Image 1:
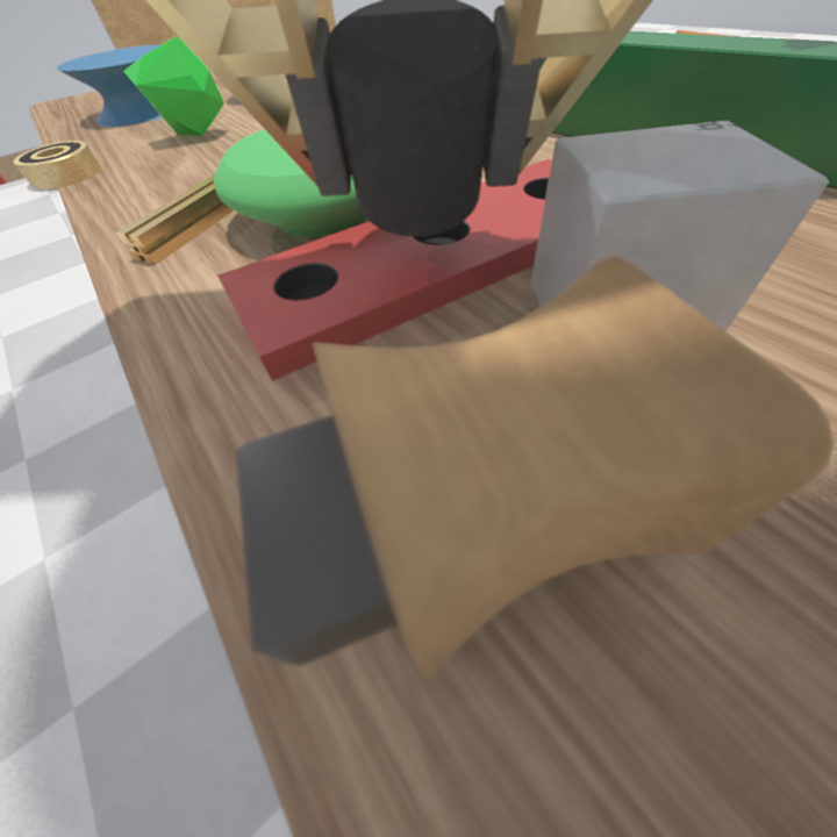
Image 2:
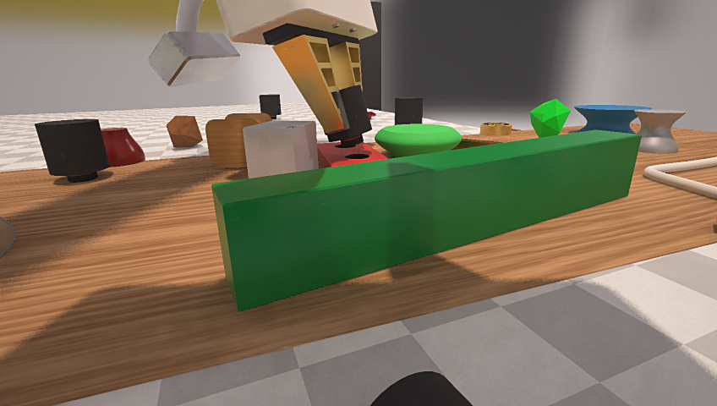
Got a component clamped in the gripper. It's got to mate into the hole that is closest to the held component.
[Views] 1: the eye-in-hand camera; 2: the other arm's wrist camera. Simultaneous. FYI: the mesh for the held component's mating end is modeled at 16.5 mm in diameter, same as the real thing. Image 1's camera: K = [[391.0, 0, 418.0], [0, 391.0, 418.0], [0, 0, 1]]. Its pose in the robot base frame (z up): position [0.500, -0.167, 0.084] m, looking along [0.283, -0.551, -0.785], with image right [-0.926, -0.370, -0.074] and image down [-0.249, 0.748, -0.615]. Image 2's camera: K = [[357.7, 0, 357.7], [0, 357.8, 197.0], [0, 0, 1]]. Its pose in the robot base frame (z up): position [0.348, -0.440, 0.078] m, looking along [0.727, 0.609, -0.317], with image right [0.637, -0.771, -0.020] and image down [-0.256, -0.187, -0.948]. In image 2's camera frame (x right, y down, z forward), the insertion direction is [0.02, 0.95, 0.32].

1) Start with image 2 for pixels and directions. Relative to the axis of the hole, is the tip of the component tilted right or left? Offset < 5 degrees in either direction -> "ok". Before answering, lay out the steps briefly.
Tip at [353, 144]
10 mm back along its center line: [349, 131]
If it were straight, that would be at [352, 130]
The difference has a component of 3.5 px left
At about 1.39 px/mm, that's 3.5 / 1.39 = 2.5 mm
Its tail end leans asin(2.5 / 10) = 14° that way, so its tip points right
=> Right
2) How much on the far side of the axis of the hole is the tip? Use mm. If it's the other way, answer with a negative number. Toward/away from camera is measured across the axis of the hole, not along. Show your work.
Image 2: tip at [353, 144], hole at [357, 156]
Image 1: tip at [419, 213], hole at [440, 229]
Let g be the gap along the axis, d the offset away from image 2's camera, and s the offset to the right in image 2
s ≈ -2.8 mm
In image 2 it looks 8.8 mm out along the axis: 0.98 g + 0.21 d = 8.8
In image 1 it looks -5.9 mm across the axis (right is positive): -0.94 d - 0.34 s = -5.9
Solving: g = 7.4 mm, d = 7.3 mm
=> +7.3
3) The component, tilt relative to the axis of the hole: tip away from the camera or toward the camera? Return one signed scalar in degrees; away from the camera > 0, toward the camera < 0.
-3
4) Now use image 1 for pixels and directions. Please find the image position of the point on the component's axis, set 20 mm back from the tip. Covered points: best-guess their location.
[415, 139]
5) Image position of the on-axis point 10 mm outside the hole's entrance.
[439, 194]
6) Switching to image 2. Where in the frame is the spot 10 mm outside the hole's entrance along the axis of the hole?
[356, 142]
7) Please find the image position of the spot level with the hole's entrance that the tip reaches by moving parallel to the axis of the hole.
[353, 154]
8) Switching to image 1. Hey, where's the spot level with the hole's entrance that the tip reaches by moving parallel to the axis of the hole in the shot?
[420, 239]
